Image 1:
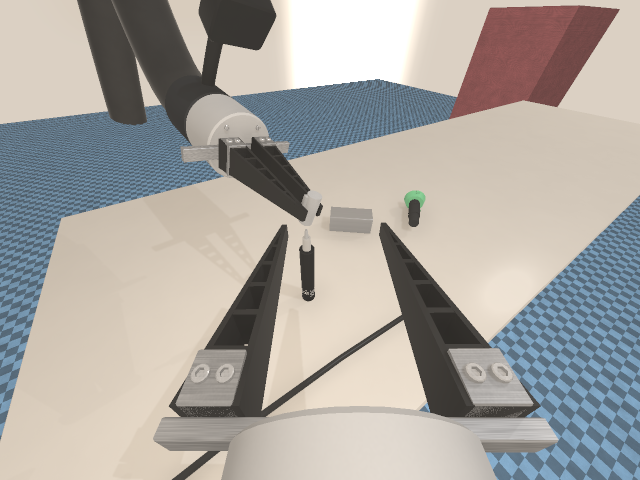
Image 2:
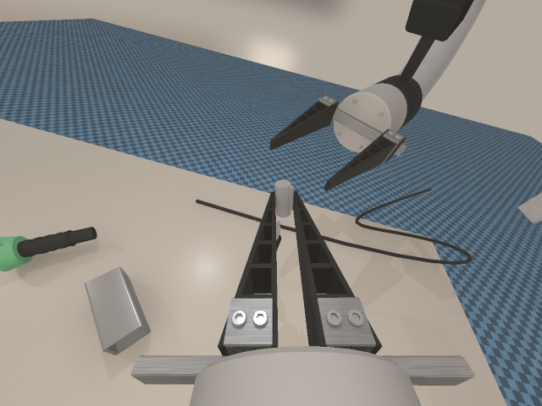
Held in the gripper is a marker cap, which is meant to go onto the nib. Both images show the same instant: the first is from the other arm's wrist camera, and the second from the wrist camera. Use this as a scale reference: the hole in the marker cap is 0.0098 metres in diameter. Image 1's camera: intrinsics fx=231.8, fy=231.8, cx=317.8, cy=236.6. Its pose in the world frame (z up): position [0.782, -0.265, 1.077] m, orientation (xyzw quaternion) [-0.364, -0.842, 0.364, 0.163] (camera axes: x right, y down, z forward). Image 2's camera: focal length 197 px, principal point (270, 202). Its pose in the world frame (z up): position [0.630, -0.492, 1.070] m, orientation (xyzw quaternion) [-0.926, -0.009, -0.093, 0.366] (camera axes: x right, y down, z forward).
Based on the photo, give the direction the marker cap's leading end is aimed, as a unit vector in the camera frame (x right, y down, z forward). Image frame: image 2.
[0.05, 0.82, 0.58]
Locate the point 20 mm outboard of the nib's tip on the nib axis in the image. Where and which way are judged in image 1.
(305, 212)
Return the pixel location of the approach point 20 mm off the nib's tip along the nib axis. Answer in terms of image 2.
(284, 207)
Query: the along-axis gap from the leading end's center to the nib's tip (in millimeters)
11.4
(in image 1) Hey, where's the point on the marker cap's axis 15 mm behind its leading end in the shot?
(310, 208)
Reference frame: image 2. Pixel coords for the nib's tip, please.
(279, 221)
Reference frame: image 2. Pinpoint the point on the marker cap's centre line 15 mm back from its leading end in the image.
(283, 198)
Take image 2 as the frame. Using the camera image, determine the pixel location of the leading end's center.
(283, 213)
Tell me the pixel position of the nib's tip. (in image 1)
(306, 229)
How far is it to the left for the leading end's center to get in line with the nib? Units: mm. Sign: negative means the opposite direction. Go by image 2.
+1.2
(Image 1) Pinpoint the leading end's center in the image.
(305, 221)
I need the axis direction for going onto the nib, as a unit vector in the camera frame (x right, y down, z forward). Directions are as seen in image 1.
[-0.01, 0.73, 0.68]
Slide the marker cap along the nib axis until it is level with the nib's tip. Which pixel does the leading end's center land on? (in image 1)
(305, 231)
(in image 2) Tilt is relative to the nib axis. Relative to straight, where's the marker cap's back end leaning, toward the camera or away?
It's leaning away from the camera.
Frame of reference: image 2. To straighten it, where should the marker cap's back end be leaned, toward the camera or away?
It should be leaned toward the camera.
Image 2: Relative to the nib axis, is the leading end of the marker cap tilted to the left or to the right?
right
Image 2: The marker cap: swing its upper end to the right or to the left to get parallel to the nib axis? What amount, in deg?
16 degrees right
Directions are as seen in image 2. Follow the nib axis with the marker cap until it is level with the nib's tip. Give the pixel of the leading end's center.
(280, 221)
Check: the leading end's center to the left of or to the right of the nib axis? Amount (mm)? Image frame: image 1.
0.6 mm left
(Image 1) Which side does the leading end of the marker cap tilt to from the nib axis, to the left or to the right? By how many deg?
18 degrees left
